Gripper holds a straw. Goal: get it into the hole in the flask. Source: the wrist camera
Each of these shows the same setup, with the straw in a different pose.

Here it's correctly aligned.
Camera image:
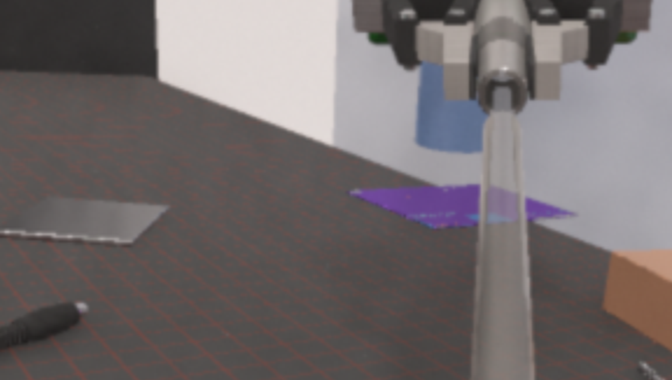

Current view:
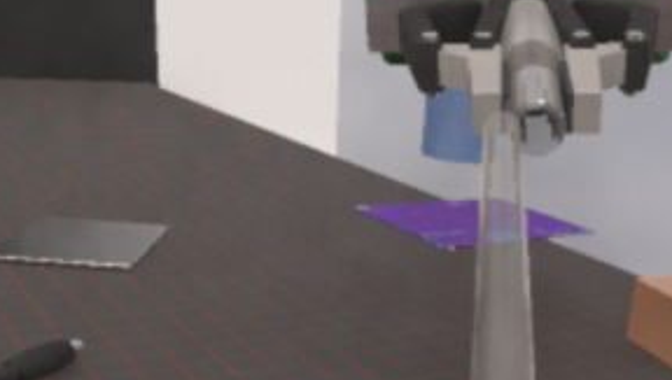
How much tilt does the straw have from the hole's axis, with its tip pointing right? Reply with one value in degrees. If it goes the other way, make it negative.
0
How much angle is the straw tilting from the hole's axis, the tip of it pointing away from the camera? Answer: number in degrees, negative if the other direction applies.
0
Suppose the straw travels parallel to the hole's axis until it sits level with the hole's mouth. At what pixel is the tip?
(502, 127)
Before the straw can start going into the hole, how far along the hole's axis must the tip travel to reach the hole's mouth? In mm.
1.9 mm

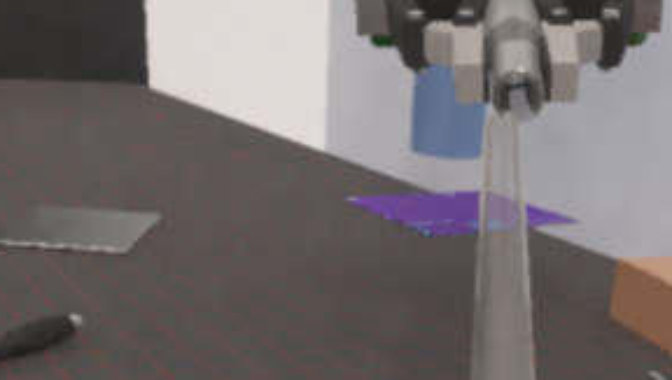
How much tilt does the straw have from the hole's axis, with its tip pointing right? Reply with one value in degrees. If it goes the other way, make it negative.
1
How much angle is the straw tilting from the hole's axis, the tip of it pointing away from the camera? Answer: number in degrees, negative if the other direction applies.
0
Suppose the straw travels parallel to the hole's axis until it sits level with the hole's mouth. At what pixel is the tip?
(501, 106)
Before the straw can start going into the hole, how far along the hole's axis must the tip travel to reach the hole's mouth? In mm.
18.9 mm

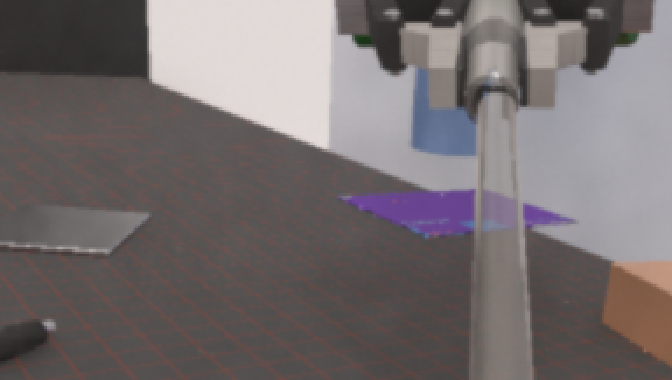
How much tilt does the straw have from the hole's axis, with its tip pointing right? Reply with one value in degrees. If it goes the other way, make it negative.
-1
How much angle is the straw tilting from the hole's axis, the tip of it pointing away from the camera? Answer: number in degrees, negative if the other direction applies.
-2
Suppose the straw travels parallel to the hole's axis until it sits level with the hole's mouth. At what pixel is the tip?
(497, 101)
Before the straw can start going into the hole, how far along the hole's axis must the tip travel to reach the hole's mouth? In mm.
7.6 mm
